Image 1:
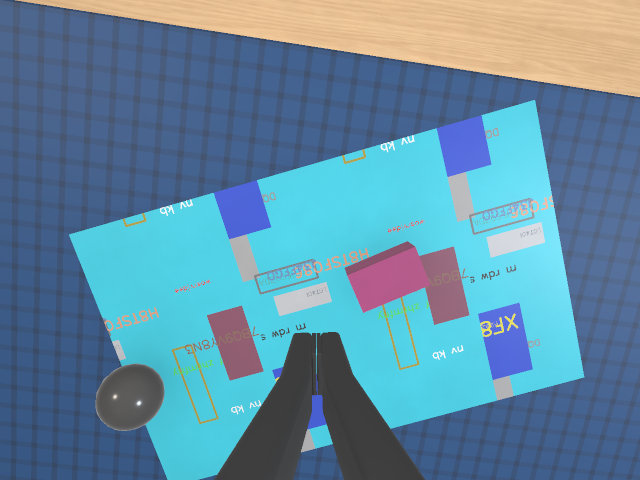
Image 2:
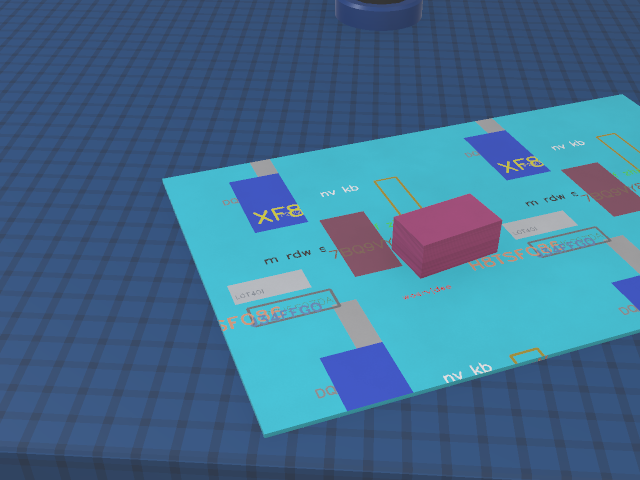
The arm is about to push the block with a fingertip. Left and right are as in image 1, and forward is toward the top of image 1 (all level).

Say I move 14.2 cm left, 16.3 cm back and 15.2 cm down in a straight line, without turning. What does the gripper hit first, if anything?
Nothing
